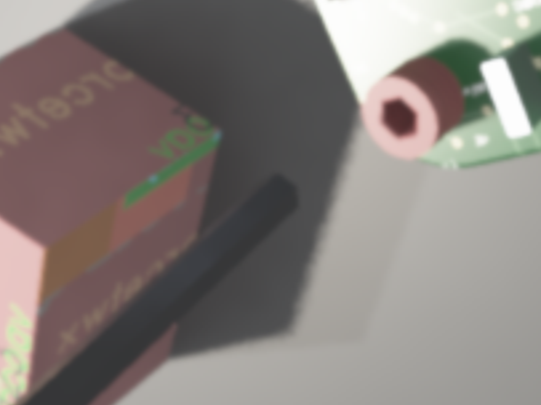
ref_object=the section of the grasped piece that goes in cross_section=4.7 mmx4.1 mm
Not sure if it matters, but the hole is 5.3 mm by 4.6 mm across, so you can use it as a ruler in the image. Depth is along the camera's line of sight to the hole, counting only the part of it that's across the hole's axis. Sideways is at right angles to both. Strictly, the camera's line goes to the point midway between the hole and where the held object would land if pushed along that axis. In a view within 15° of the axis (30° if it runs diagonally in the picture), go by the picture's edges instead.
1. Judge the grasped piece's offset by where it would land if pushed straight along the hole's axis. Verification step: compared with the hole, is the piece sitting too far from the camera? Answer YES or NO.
NO
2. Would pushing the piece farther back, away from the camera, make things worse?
No
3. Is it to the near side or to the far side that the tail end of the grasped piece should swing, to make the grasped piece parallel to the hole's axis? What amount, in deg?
Near side, 1.8°
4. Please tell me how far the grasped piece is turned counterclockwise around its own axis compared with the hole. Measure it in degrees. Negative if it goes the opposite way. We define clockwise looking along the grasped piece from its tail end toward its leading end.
5.8
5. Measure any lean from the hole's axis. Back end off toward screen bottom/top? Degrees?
Toward screen bottom, 3.9°
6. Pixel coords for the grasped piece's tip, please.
(282, 190)
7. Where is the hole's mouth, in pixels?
(399, 118)
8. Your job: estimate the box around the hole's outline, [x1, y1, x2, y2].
[382, 98, 416, 137]
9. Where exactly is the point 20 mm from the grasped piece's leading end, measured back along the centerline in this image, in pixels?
(166, 298)
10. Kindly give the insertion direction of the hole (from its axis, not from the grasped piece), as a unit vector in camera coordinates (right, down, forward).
[0.51, -0.53, 0.68]
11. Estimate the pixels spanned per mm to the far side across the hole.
6.6
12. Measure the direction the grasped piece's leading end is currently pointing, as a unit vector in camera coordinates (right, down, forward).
[0.48, -0.59, 0.65]
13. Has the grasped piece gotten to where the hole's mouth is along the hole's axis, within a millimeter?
No
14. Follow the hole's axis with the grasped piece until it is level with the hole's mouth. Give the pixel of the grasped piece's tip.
(412, 91)
